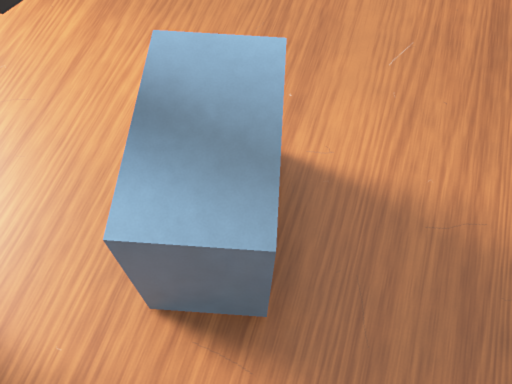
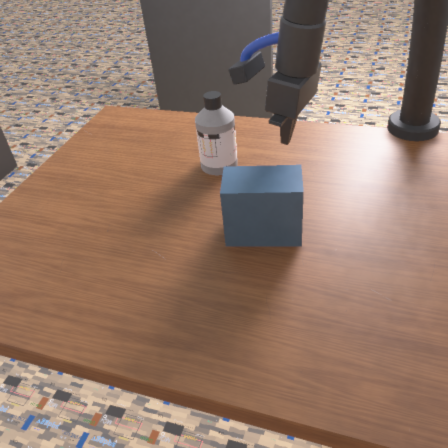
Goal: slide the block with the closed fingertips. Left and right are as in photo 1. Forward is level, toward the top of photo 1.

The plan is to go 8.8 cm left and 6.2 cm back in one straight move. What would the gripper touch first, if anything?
Nothing
